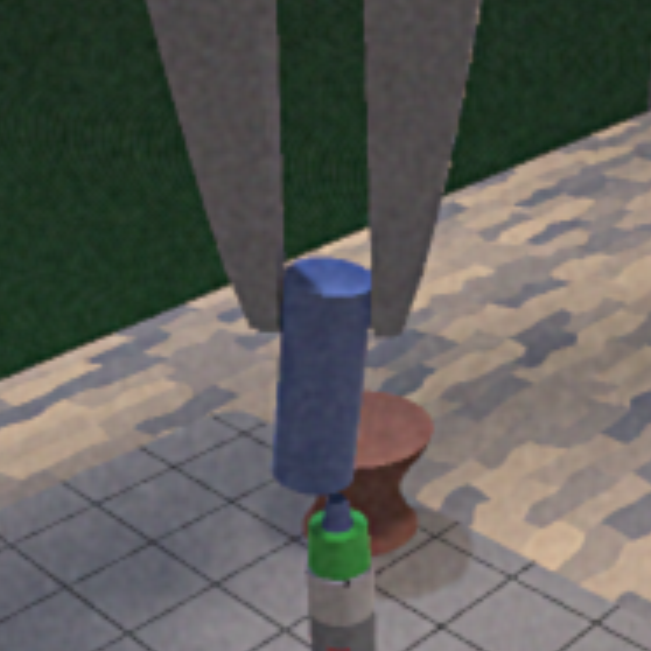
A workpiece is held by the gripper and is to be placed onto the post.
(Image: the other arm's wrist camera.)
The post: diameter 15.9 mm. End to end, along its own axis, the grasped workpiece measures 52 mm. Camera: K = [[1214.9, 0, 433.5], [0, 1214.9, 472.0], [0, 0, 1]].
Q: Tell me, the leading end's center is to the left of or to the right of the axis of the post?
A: Left
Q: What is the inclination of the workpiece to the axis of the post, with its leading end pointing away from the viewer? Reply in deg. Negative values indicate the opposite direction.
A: 2
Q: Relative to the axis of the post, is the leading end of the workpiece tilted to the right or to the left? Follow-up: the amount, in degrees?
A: Left, 7°
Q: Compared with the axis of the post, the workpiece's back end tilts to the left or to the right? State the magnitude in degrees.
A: Right, 7°
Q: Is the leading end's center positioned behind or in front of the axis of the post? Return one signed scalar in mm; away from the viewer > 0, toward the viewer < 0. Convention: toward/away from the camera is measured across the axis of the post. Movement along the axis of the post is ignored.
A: 3
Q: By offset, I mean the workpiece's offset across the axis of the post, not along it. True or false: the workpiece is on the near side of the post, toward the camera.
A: False
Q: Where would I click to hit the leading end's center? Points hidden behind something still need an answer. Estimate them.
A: (312, 472)
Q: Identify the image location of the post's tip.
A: (336, 498)
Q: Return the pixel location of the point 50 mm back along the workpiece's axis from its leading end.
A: (329, 282)
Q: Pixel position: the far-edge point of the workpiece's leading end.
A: (311, 450)
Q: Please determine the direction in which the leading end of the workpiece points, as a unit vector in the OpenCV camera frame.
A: [-0.13, 0.83, 0.54]
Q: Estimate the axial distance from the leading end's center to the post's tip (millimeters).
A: 6 mm
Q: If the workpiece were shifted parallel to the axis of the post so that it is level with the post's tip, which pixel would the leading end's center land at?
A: (314, 493)
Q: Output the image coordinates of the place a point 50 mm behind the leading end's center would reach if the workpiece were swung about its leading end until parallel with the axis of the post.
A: (300, 279)
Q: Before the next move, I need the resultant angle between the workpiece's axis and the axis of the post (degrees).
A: 7°
